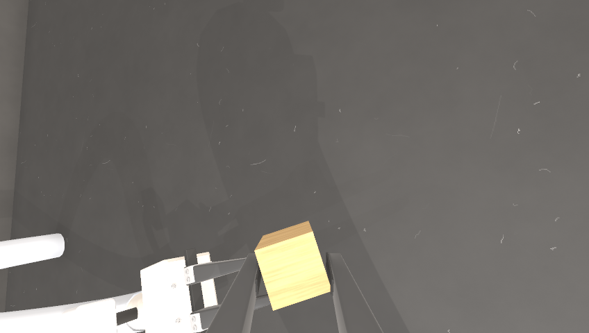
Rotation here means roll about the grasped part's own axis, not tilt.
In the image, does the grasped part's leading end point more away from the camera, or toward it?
Away
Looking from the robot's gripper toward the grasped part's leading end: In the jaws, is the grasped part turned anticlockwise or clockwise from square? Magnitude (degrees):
18° anticlockwise
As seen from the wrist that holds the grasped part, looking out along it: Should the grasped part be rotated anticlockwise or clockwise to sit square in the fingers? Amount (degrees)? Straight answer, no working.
18° clockwise
